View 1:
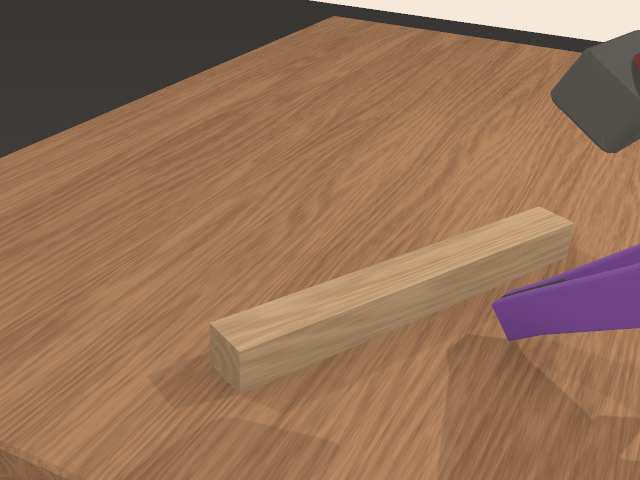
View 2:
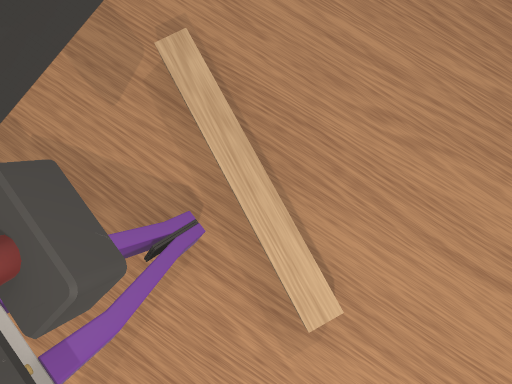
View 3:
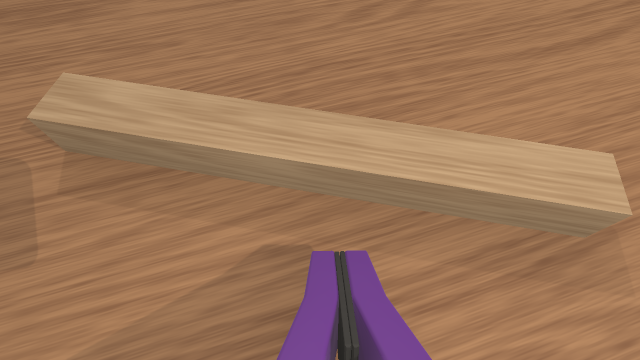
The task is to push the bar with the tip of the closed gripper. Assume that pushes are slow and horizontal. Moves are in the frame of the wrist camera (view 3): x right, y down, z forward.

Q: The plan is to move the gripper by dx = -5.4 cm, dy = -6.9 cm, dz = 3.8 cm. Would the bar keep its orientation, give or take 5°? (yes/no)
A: no

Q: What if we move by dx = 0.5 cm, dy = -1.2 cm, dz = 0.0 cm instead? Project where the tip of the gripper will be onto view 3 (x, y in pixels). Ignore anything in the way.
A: (355, 240)

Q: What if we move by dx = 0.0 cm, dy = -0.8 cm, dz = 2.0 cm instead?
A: (335, 239)

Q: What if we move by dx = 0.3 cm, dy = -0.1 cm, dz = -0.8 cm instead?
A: (349, 278)

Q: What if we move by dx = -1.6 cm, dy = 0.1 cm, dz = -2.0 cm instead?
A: (281, 302)
